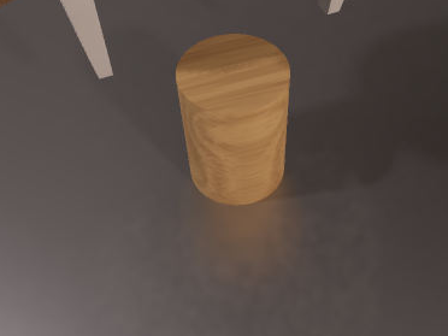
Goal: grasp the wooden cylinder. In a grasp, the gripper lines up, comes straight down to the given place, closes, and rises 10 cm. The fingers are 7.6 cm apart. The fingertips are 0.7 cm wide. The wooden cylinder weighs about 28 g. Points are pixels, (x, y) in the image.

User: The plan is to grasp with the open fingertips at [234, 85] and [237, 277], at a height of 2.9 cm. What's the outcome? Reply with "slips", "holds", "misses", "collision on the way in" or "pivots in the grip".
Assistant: collision on the way in
